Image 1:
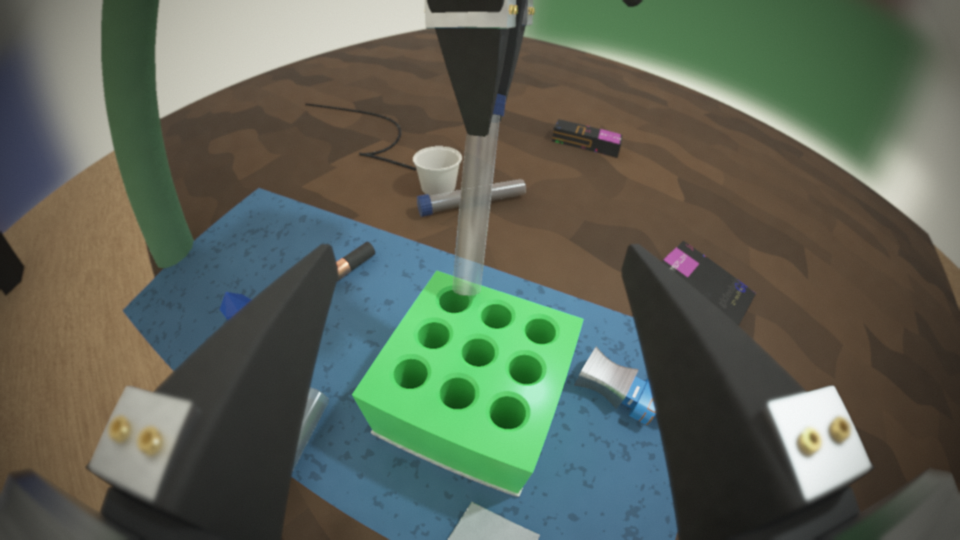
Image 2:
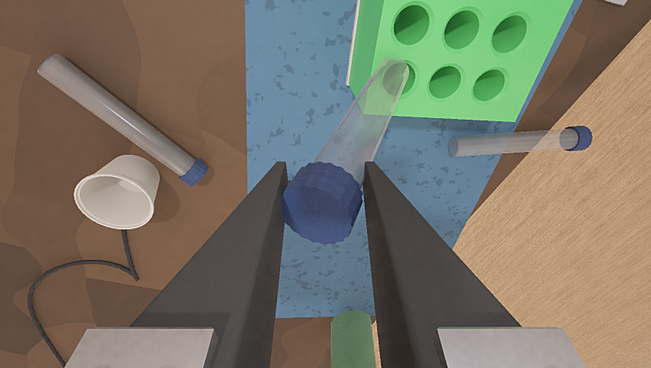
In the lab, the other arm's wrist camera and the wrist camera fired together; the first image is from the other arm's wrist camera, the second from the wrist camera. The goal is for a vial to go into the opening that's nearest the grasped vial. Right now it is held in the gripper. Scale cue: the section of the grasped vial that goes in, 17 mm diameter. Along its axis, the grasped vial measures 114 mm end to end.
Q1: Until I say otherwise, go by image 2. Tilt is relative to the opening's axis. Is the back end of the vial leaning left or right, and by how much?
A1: Left, 26°
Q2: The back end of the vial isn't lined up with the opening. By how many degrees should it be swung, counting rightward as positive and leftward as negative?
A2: +26°
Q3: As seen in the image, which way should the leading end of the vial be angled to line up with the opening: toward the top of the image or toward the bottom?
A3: bottom
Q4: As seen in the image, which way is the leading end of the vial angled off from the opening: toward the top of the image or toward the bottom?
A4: top
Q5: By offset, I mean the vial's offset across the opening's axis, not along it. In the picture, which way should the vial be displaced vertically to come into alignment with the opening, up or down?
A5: Down
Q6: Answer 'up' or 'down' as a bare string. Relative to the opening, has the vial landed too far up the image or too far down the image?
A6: up
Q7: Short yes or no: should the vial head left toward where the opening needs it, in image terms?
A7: No
